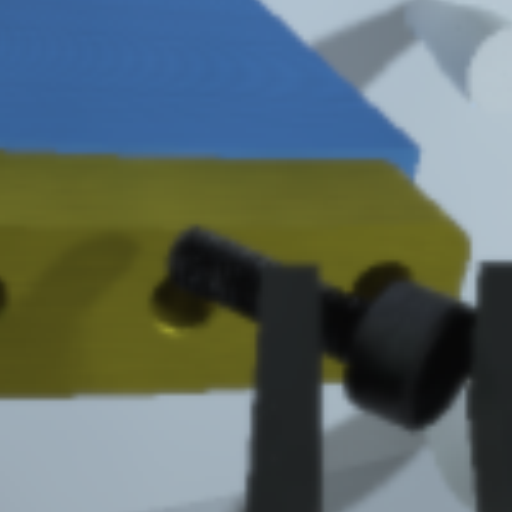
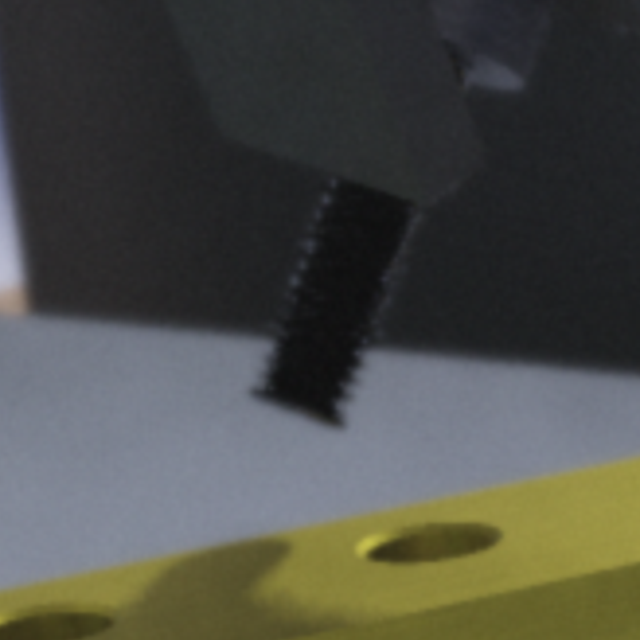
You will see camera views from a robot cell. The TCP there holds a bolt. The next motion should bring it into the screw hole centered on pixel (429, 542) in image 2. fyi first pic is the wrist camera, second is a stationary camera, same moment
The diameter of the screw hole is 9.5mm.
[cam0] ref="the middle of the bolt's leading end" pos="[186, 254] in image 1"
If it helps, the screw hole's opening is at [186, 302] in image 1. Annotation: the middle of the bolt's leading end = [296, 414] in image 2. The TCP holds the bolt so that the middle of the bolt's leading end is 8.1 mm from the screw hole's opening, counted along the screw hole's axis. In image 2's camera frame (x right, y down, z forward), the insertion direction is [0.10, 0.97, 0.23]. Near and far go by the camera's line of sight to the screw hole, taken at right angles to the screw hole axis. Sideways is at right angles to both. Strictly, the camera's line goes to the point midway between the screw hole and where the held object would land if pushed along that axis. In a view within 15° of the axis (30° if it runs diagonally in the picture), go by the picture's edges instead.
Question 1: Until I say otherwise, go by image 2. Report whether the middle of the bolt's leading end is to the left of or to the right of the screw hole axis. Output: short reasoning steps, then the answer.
Tip at [296, 414], screw hole at [429, 542]
Gap along the axis ≈ 8.1 mm
Pushed straight in, it lands at [308, 521]
Its miss has a component of 118.0 px to the left
Scale that way ≈ 13.9 px/mm
Offset = 118.0 / 13.9 = 8.5 mm
Answer: Left
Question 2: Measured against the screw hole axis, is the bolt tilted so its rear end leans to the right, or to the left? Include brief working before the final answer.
Tip at [296, 414]
30 mm back along its center line: [434, 29]
If it were straight, that would be at [248, 2]
The difference has a component of 183.4 px to the right
At about 13.9 px/mm, that's 183.4 / 13.9 = 13.2 mm
Its rear end leans asin(13.2 / 30) = 26° that way, so its tip points to the left
Answer: Right
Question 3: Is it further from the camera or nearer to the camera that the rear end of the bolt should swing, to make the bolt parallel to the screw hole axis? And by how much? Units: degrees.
16 degrees nearer
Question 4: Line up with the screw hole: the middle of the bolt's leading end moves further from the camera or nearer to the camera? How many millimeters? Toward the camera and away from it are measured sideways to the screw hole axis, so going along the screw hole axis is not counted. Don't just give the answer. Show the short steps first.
Image 2: tip at [296, 414], screw hole at [429, 542]
Image 1: tip at [186, 254], screw hole at [186, 302]
Let g be the gap along the axis, d the offset away from image 2's camera, and s the offset to the right in image 2
s ≈ -8.5 mm
In image 2 it looks 10.3 mm out along the axis: 0.97 g + 0.26 d = 10.3
In image 1 it looks 2.9 mm across the axis (right is positive): 0.81 d + 0.59 s = 2.9
Solving: g = 8.0 mm, d = 9.8 mm
Answer: 9.8 mm nearer
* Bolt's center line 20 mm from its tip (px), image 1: [322, 317]
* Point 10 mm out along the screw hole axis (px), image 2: [414, 404]
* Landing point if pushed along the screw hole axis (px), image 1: [167, 222]
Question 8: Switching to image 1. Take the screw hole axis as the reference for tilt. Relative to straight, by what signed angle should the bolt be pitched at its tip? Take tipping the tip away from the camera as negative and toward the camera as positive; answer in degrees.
-14°
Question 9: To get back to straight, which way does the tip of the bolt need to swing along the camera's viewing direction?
Away from the camera
